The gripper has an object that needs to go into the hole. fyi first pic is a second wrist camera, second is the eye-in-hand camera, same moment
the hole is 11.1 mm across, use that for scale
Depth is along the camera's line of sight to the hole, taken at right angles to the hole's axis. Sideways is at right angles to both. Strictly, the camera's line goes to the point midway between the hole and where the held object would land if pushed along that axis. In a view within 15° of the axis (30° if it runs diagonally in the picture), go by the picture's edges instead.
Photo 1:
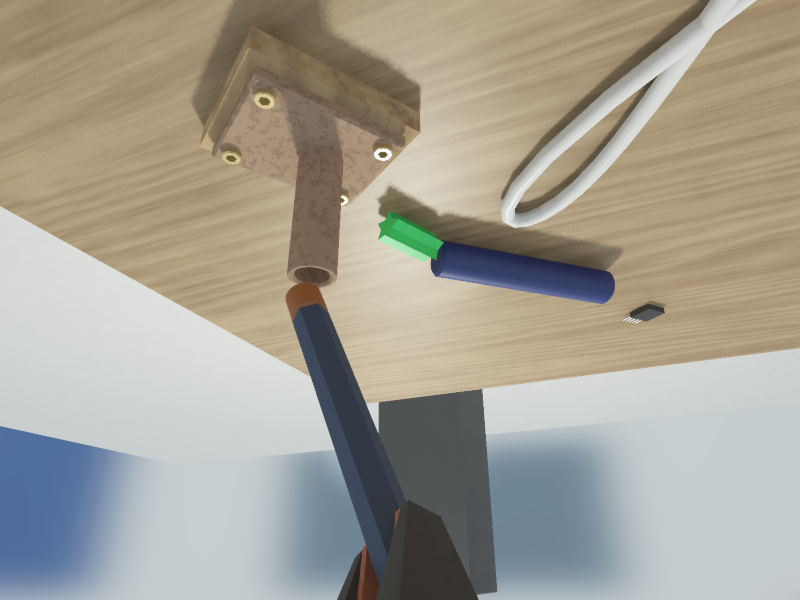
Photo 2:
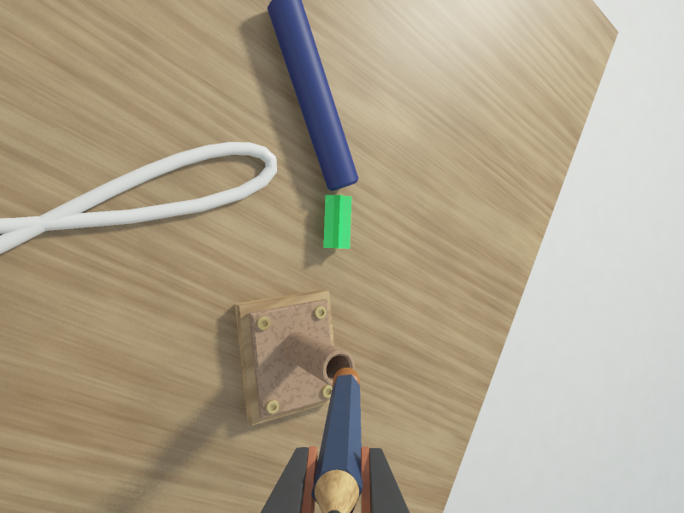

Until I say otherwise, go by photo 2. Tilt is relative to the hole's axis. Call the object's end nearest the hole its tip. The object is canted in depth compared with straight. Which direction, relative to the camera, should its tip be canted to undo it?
Toward the camera

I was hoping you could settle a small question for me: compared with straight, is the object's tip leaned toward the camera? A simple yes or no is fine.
No

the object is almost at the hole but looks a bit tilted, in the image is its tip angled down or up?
its tip is angled up.

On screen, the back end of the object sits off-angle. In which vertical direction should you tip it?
Up

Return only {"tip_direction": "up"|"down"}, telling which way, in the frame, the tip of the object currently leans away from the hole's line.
{"tip_direction": "up"}

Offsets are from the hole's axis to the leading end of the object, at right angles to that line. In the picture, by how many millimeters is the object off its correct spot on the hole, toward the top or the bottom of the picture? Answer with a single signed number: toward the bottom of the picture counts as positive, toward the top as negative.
+2.5 mm

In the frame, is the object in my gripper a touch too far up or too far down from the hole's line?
down
